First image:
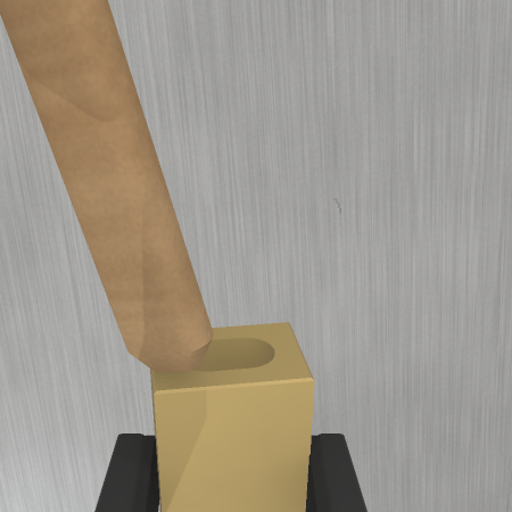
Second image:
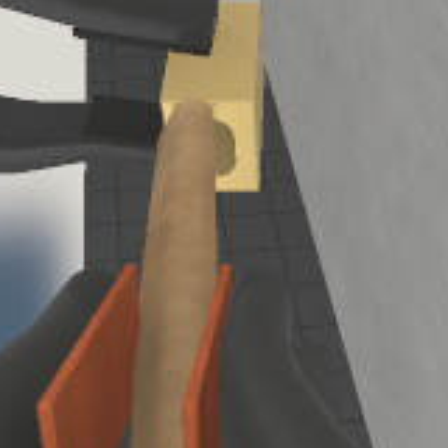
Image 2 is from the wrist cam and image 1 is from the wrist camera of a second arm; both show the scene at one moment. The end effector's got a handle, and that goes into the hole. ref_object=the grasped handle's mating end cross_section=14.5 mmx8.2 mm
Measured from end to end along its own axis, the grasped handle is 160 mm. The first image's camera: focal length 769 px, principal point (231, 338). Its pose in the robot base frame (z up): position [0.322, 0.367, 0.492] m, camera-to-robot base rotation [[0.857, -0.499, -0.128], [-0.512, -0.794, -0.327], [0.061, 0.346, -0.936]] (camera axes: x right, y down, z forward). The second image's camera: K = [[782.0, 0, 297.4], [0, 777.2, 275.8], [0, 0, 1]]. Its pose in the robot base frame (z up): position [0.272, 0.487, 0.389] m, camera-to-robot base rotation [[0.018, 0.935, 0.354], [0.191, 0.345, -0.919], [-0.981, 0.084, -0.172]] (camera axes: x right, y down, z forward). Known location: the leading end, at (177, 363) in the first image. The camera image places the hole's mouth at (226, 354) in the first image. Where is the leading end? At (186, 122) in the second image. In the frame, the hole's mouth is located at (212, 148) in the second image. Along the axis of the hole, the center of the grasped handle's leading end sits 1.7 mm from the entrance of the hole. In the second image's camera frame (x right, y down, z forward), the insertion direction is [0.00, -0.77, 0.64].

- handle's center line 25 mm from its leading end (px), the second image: (183, 183)
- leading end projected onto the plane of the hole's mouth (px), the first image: (177, 372)
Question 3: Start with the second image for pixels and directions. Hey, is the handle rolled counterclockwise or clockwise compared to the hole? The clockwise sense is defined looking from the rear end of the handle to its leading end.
clockwise
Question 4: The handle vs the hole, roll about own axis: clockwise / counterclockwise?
clockwise
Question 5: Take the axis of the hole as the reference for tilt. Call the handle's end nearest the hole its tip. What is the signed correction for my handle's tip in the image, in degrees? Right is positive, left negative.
2.5°
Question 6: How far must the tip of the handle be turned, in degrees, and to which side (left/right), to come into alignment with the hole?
2.5 degrees, right
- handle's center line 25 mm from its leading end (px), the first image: (125, 214)
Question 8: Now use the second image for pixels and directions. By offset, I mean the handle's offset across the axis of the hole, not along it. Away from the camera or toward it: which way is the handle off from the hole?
toward
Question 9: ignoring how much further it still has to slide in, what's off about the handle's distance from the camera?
it's too close
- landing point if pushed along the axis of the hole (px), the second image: (187, 117)
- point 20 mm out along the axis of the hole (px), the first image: (225, 240)
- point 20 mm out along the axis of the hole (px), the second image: (205, 217)
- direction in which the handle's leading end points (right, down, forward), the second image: [-0.09, -0.58, 0.81]
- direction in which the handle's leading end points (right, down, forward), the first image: [0.26, 0.86, 0.44]
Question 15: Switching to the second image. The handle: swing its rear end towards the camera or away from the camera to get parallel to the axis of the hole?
away
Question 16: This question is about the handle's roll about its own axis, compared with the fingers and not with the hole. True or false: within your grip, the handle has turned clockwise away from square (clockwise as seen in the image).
True
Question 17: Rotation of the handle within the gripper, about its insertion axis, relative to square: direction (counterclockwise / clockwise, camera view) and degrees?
clockwise, 31.2°
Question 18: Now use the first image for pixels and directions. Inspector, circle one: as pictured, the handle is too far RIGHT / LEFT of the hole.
Left
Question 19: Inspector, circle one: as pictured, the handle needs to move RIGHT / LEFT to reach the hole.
Right
